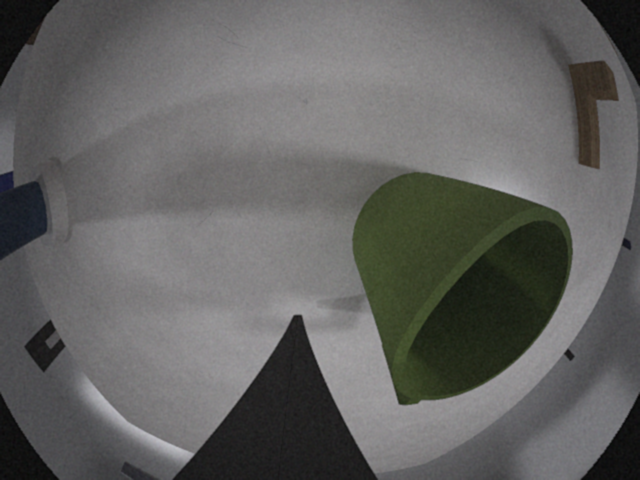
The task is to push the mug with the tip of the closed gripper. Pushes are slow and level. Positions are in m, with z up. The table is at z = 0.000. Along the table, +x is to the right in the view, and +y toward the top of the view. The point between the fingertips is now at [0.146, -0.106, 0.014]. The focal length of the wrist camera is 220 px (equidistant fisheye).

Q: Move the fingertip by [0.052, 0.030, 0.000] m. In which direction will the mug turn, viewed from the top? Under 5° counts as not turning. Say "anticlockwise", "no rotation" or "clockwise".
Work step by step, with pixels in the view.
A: The push goes from [298, 317] to [393, 272].
In the view, it goes mostly right.
The center of mass is at [439, 276]. Projected to the push's height, it's at [423, 258].
The push's line passes through the center of mass.
Pushing right, through the center of mass, slides it with almost no turn.
Answer: no rotation

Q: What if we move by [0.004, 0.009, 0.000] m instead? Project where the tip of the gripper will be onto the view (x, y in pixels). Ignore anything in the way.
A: [305, 306]

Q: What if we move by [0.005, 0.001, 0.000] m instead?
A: [306, 316]
